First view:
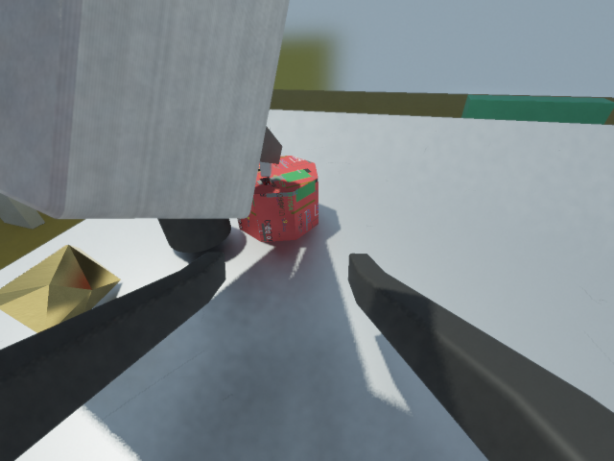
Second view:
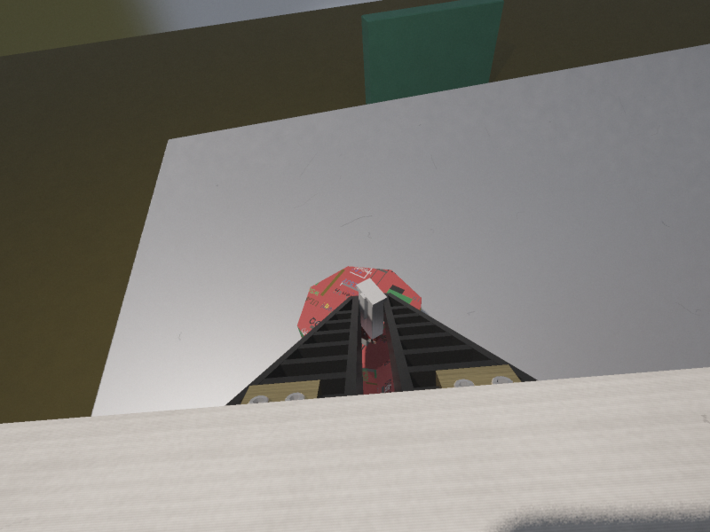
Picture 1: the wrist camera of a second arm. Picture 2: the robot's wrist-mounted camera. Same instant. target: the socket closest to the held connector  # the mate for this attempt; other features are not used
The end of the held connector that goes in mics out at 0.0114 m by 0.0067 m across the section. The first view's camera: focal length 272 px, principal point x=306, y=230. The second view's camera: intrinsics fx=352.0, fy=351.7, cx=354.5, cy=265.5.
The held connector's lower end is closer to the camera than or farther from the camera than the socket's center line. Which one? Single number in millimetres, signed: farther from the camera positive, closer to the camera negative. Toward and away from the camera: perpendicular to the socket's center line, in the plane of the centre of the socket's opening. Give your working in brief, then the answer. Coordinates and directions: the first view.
The first view: lower end at x=266, y=172, socket at x=266, y=180
The second view: lower end at x=371, y=328, socket at x=368, y=333
Let g be the gap along the axis, d the offset away from the first view's camera, and s the offset to the right in the first view
s ≈ 0.6 mm
In the first view it looks 5.3 mm out along the axis: 0.9 g + 0.44 d = 5.3
In the second view it looks 1.7 mm across the axis (right is positive): -0.62 d + 0.79 s = 1.7
Solving: g = 6.9 mm, d = -2.0 mm
So: -2.0

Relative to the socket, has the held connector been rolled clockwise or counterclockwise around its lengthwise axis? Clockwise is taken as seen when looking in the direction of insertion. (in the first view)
Clockwise

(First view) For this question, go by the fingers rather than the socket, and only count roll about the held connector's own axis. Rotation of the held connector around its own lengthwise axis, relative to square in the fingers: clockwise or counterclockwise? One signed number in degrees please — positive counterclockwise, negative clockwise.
30
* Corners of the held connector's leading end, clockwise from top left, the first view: x=262, y=169, x=272, y=169, x=270, y=176, x=260, y=176
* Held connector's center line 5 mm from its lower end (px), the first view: x=266, y=166
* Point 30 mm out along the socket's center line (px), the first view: x=261, y=137
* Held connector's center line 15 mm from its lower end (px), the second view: x=371, y=309
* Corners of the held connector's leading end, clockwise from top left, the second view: x=358, y=323, x=370, y=317, x=383, y=333, x=371, y=340
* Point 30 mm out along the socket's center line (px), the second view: x=364, y=297
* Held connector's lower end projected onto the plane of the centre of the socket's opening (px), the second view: x=371, y=335
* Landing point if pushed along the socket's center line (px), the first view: x=267, y=182

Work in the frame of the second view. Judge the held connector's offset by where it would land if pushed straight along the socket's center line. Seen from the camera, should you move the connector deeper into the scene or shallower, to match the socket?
Deeper

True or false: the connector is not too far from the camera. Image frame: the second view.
True
